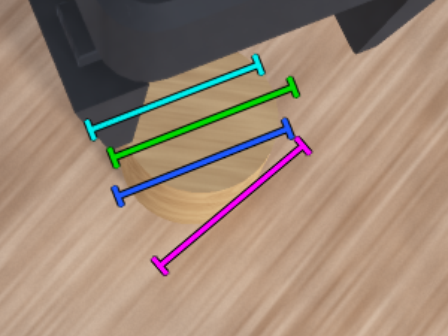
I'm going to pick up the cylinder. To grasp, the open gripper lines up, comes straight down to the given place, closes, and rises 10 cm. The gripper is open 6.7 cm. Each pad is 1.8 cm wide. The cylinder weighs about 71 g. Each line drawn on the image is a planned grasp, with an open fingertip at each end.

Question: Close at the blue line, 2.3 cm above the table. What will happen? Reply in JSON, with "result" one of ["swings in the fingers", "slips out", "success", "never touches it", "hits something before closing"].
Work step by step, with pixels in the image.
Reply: Open fingertips: [117, 196] and [287, 128]
Way in: clear.
The fingers overlap it by 3.1 cm from their tips.
Width at the pads: 5.3 cm
Once gripped, the pads press on it head-on.
Weight: about 71 g
Center of mass: [194, 136], 0.9 cm horizontally from the middle of where it's gripped
The pads can hold that.
Answer: {"result": "success"}
